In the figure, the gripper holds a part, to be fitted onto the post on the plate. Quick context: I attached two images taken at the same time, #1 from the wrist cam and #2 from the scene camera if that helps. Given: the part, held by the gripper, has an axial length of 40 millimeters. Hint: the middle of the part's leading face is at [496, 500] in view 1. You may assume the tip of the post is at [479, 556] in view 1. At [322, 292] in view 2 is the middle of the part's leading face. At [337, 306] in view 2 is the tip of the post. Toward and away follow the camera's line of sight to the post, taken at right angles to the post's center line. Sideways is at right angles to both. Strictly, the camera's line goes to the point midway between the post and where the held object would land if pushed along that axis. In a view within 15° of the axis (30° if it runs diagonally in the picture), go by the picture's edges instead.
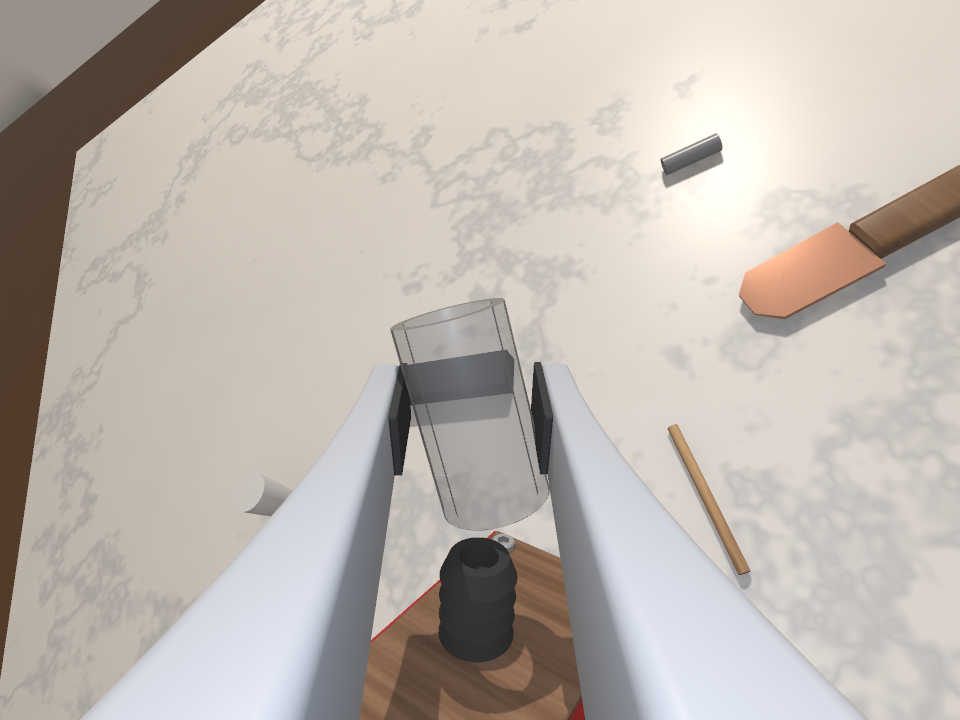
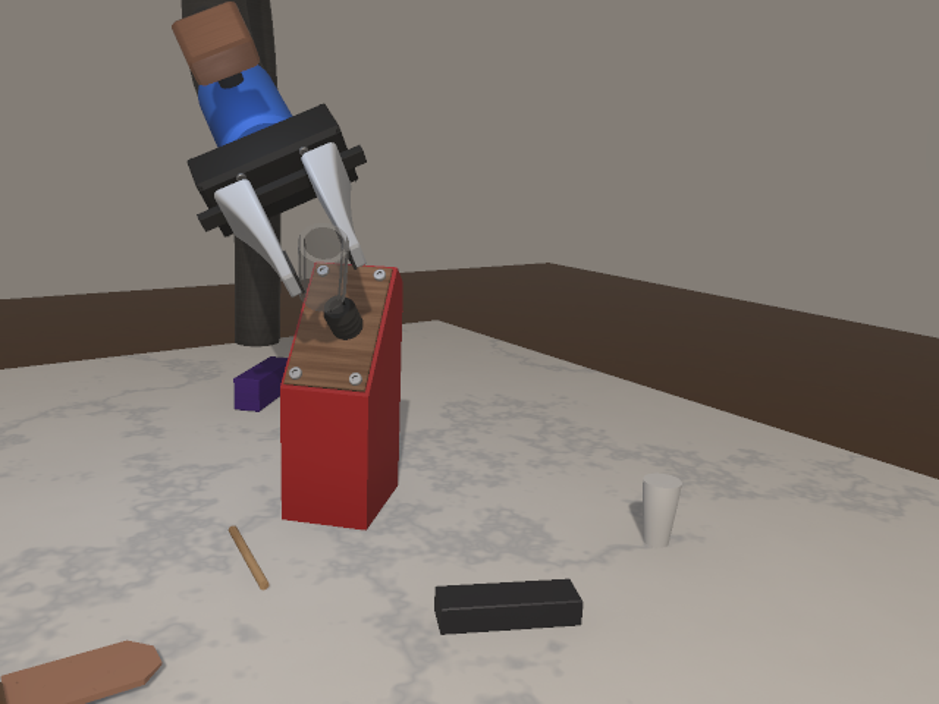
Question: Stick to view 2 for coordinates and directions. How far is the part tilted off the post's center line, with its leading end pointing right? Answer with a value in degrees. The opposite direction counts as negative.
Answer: -16

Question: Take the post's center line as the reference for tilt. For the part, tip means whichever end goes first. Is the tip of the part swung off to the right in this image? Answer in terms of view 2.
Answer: No.
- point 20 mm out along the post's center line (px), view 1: [482, 472]
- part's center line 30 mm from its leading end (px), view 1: [460, 361]
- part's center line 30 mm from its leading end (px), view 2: [323, 255]
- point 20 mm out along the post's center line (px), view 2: [326, 286]
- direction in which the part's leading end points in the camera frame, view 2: [-0.17, 0.49, 0.86]
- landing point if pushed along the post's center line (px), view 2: [330, 307]
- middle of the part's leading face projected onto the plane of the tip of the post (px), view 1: [493, 560]
